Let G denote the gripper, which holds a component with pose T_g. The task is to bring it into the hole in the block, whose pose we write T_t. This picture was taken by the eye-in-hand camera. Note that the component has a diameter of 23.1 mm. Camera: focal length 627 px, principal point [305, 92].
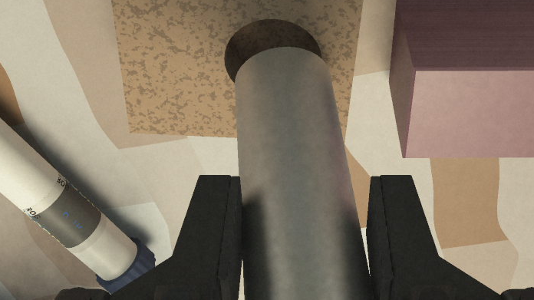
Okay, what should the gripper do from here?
Swing the component's rear end 7 deg to the left and 9 deg nearer to the camera, pivoting on its tip. Shift the component 2.5 mm to the left and 3.0 mm nearer to the camera. Then slide it straight in.
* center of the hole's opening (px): [273, 61]
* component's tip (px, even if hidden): [282, 76]
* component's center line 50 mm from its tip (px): [304, 263]
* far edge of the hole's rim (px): [271, 100]
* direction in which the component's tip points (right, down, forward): [-0.11, -0.72, 0.69]
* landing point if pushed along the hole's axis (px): [282, 72]
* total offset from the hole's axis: 3.9 mm
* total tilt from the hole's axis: 11 deg
